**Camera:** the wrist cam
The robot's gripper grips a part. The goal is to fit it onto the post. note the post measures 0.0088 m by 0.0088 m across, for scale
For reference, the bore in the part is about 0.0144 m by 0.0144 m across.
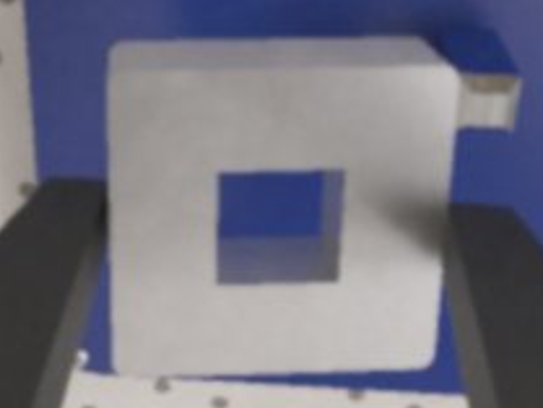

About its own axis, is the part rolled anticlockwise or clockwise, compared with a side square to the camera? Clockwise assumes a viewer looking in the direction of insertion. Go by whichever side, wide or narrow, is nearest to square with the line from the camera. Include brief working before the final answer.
Across its leading end, its midline runs from (111, 189) to (416, 182)
Square to the camera, that would run from (120, 231) to (413, 139)
So it's rolled about 18° clockwise
Final answer: Clockwise
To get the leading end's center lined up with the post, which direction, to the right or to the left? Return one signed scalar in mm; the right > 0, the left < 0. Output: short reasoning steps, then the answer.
Leading end at (265, 185), post at (487, 110)
Gap along the axis ≈ 16.6 mm
Pushed straight on, it lands at (265, 119)
Its miss has a component of 219.1 px to the left
Scale that way ≈ 7.34 px/mm
Offset = 219.1 / 7.34 = 29.9 mm
Final answer: 29.9
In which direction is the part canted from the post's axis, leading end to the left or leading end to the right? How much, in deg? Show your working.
Leading end at (265, 185)
10 mm back along its center line: (278, 224)
If it were straight, that would be at (266, 234)
The difference has a component of 14.3 px to the right
At about 8.7 px/mm, that's 14.3 / 8.7 = 1.6 mm
Its back end leans asin(1.6 / 10) = 9° that way, so its leading end points to the left
Final answer: 9° left
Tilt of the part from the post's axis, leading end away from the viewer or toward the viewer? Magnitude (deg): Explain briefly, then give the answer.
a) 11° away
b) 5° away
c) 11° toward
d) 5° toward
Leading end at (265, 185)
10 mm back along its center line: (278, 224)
If it were straight, that would be at (266, 234)
The difference has a component of 6.9 px toward the viewer
At about 7.35 px/mm, that's 6.9 / 7.35 = 0.9 mm
Its back end leans asin(0.9 / 10) = 5° that way, so its leading end points away from the viewer
Final answer: b
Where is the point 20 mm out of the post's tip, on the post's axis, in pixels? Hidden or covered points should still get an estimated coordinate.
(525, 192)
